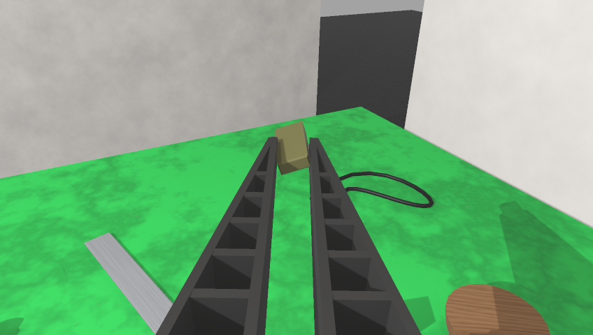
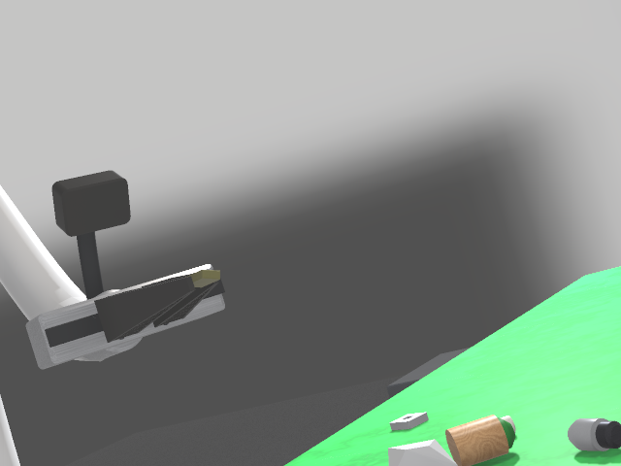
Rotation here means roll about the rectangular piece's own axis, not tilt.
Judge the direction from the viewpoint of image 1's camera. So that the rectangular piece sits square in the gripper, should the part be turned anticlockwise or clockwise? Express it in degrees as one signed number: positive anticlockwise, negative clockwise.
-19
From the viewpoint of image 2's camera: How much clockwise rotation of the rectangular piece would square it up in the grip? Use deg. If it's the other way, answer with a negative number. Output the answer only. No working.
-19
